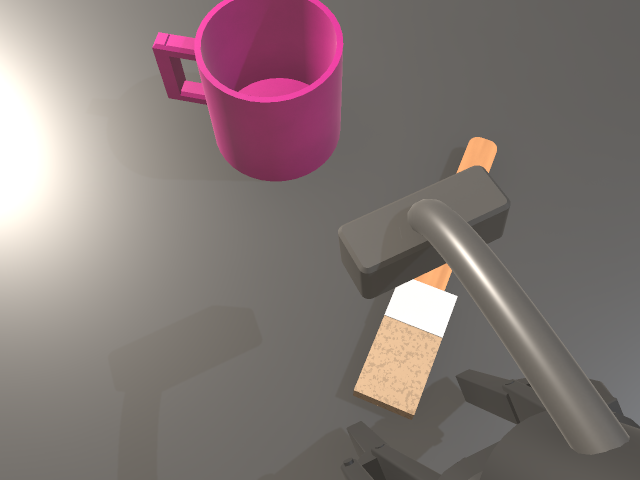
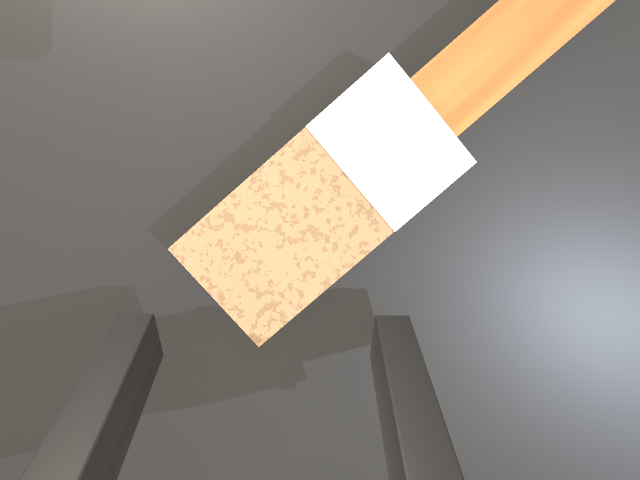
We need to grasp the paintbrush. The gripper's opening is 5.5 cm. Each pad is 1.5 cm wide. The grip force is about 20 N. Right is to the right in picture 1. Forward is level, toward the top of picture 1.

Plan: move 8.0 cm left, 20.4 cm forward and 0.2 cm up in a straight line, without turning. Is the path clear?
No.
